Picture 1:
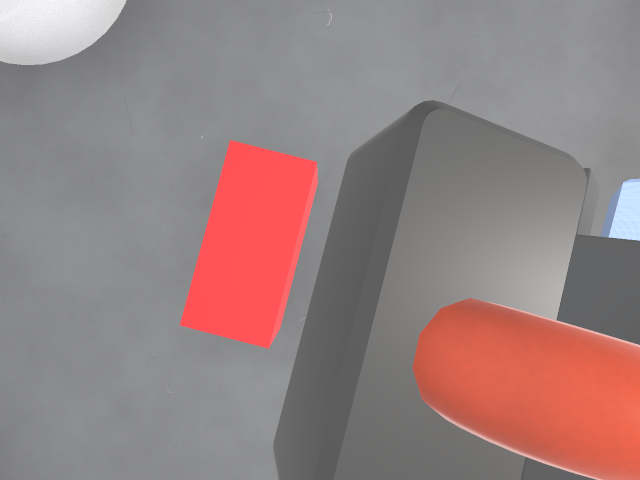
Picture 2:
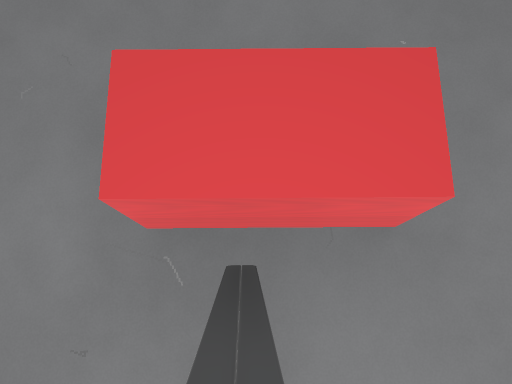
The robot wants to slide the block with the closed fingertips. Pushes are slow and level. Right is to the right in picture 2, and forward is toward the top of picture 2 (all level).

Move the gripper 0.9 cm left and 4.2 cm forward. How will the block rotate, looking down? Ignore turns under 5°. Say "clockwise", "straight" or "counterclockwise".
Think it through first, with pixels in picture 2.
The push goes from (241, 275) to (216, 155).
In picture 2, it goes mostly up.
The center of mass is at (272, 149). Projected to the push's height, it's at (271, 161).
The push's line passes left of the center of mass.
Pushing up, left of the center of mass, turns it clockwise.
Answer: clockwise

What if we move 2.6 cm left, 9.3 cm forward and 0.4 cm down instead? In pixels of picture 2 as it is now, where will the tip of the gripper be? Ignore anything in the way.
(178, 38)
